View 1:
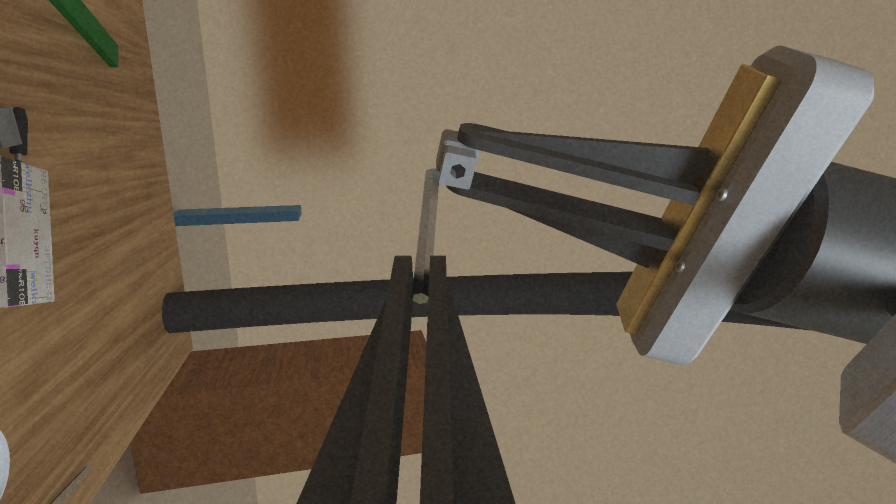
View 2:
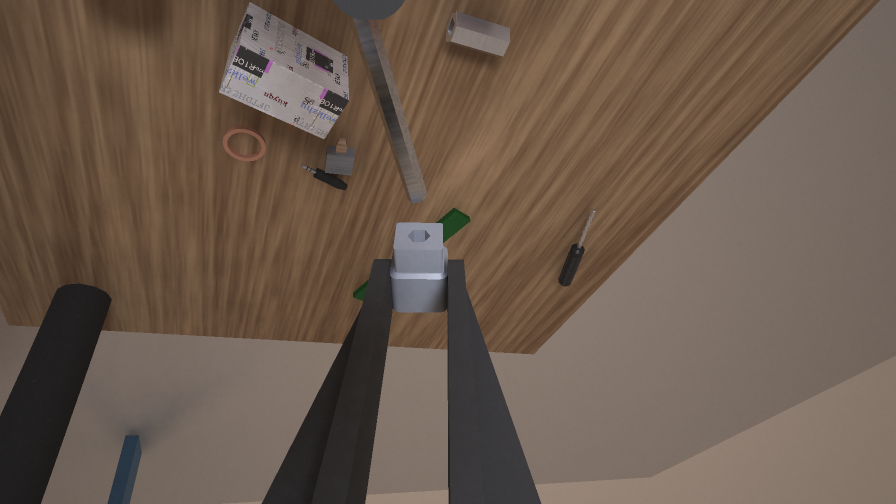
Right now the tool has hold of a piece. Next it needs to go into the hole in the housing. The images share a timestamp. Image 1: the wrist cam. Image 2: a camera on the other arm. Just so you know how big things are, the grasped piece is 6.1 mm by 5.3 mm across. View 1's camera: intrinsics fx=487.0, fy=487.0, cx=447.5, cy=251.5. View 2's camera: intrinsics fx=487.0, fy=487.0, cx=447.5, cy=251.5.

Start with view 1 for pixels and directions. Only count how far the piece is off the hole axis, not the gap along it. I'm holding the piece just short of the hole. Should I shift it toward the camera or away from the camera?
I should shift it away from the camera.
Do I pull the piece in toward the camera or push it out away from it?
Push it out away from the camera, 1.7 mm.
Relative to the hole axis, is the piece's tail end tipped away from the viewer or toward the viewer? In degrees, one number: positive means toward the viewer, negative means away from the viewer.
-13
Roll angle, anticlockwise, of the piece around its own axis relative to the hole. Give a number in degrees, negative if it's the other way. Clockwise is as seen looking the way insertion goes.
1
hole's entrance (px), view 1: [457, 171]
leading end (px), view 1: [432, 173]
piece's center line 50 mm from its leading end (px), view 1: [423, 271]
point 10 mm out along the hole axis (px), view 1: [458, 182]
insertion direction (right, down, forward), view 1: [-0.01, -0.54, 0.84]
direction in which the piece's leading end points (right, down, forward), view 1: [0.04, -0.72, 0.70]
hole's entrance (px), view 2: [418, 235]
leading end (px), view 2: [418, 198]
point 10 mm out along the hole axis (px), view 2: [418, 206]
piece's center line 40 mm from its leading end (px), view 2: [375, 61]
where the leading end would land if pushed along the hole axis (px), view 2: [418, 215]
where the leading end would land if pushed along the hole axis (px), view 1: [432, 167]
